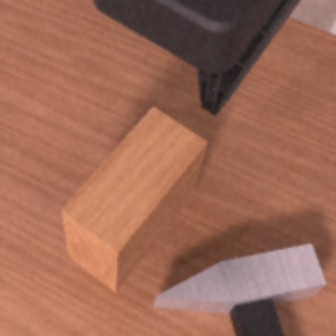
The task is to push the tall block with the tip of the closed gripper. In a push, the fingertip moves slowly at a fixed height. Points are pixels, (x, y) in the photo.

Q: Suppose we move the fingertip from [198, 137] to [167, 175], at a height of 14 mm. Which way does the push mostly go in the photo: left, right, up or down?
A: down

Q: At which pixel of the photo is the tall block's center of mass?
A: [133, 203]

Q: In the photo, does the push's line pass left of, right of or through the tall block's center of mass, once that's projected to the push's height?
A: Through it

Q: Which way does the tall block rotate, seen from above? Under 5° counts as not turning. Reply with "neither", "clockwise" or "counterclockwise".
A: neither
